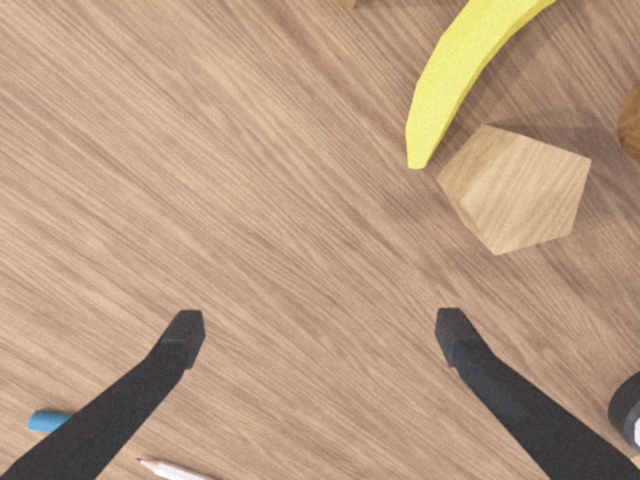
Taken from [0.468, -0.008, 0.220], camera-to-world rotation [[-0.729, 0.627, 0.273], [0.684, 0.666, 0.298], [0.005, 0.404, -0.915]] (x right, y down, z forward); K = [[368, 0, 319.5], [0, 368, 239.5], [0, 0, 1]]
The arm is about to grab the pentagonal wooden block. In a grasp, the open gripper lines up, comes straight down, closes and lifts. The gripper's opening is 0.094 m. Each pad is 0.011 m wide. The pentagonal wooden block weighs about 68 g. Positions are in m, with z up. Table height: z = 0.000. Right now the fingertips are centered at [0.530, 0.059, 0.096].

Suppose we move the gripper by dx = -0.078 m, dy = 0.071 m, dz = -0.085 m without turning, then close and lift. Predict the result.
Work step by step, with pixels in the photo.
Open fingertips: [414, 237] and [566, 235]
Their height above the table: 0.011 m
Way in: clear.
The fingers overlap it by 0.032 m from their tips.
They only catch its edge, so the first finger pushes it aside.
Answer: A finger catches its edge, and pushes it aside.

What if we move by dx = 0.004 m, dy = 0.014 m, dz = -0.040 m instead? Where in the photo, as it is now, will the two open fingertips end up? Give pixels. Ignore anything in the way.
[242, 297] and [423, 295]

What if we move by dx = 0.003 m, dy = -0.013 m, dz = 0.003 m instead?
[173, 312] and [413, 310]

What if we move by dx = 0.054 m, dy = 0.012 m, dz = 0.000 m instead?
[149, 405] and [354, 404]

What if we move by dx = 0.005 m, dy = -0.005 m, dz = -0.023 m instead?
[204, 292] and [406, 290]
